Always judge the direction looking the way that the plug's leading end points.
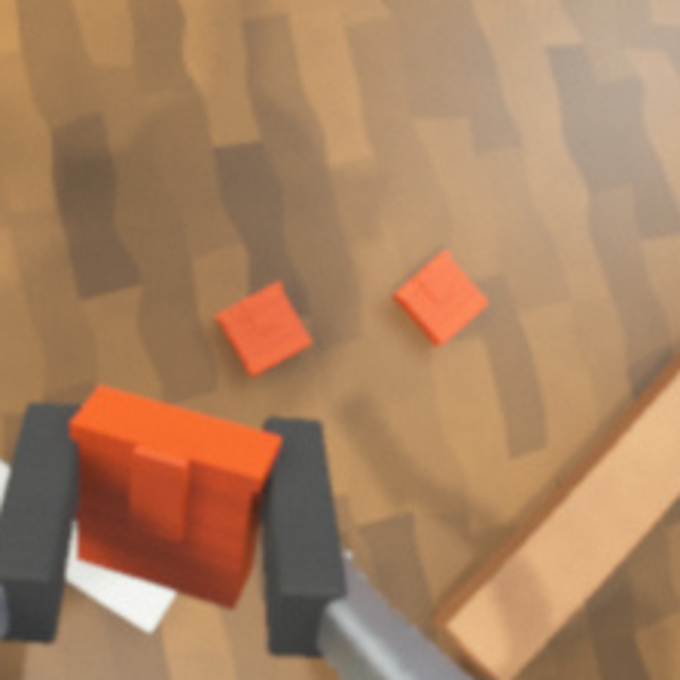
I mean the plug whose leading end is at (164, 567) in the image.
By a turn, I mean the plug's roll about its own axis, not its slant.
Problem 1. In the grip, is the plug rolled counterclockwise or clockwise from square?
Clockwise
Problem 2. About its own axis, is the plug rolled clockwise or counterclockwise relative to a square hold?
Clockwise
